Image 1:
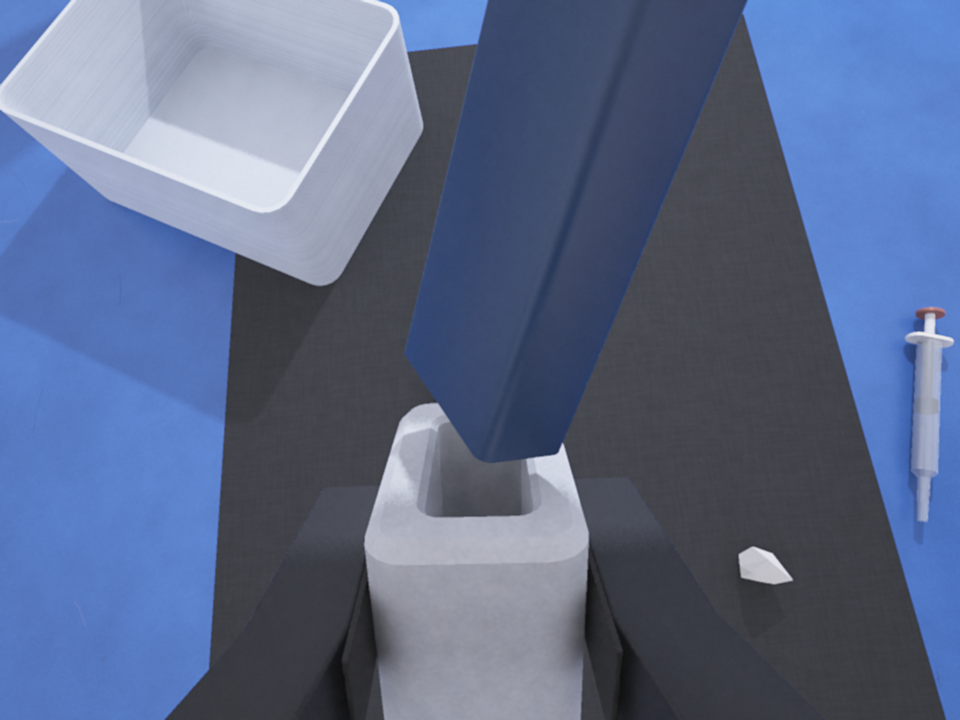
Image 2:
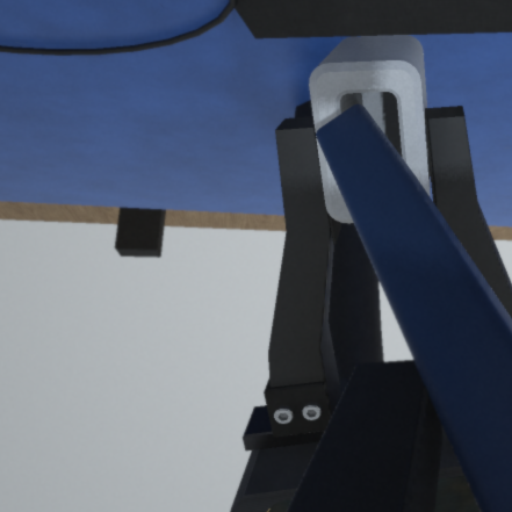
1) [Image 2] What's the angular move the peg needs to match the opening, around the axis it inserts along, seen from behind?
29 degrees clockwise

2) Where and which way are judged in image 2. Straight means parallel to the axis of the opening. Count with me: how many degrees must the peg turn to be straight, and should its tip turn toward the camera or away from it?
2 degrees, away from the camera.

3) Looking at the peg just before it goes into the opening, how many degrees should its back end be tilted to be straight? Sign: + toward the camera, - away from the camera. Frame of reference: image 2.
+2°

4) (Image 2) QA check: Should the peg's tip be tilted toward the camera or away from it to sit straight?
The tip should be tilted 2° away from the camera.

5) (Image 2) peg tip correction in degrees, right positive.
19

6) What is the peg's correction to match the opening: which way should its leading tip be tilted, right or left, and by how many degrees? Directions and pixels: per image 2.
Right, 19 degrees

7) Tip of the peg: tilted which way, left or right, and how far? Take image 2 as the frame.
19° to the left
